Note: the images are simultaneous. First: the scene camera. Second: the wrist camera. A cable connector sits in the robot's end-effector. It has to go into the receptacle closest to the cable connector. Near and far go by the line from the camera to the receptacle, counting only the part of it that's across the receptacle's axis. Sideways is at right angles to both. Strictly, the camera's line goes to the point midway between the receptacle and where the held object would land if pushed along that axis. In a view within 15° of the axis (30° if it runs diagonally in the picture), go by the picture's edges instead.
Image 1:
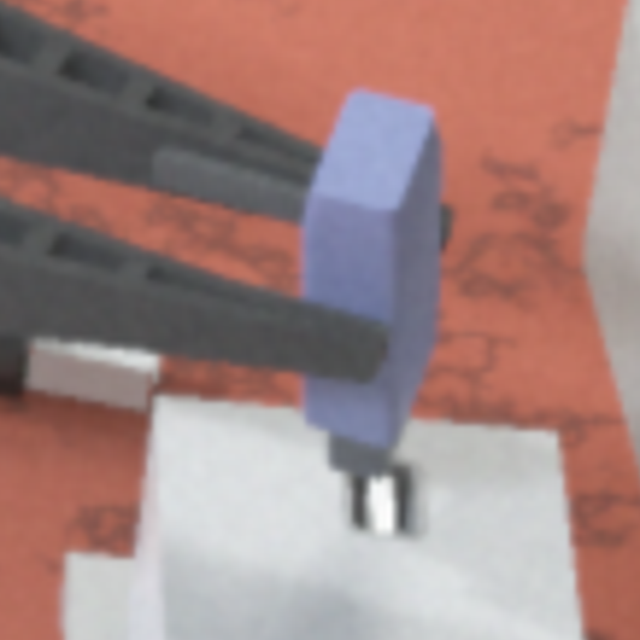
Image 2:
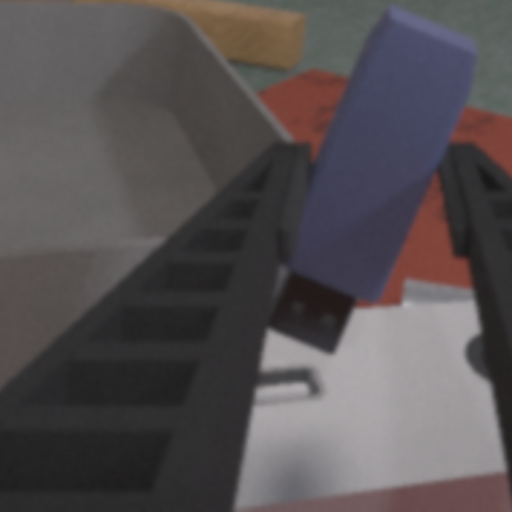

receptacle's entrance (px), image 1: (383, 496)
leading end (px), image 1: (369, 436)
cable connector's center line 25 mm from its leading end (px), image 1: (371, 305)
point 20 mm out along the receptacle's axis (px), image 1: (406, 361)
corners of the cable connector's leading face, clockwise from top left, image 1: (355, 387), (415, 404), (384, 485), (323, 468)
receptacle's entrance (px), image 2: (280, 384)
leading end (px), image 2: (301, 331)
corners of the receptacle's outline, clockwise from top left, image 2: (239, 374), (310, 367), (321, 394), (246, 402)
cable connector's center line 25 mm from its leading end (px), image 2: (362, 189)
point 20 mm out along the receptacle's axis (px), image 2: (293, 262)
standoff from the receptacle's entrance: 10.2 mm
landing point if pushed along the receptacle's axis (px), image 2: (295, 394)
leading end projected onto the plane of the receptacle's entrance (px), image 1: (358, 505)
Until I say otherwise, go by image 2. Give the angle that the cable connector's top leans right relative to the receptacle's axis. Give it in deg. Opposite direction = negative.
17
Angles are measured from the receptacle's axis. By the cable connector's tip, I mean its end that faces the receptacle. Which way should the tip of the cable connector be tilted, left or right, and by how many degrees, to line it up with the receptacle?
Right, 17 degrees
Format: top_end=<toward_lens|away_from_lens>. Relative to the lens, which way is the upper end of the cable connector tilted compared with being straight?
top_end=toward_lens
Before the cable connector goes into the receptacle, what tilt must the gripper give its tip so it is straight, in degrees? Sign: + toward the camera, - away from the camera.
+2°
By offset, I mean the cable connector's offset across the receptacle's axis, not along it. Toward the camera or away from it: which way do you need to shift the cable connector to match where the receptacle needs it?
Away
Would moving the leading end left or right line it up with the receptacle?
left
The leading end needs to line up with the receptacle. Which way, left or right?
left
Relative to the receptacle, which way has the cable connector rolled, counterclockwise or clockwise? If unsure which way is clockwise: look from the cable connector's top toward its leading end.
clockwise
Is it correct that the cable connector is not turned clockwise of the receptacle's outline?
No
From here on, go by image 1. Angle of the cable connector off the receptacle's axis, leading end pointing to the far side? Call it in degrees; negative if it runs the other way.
16
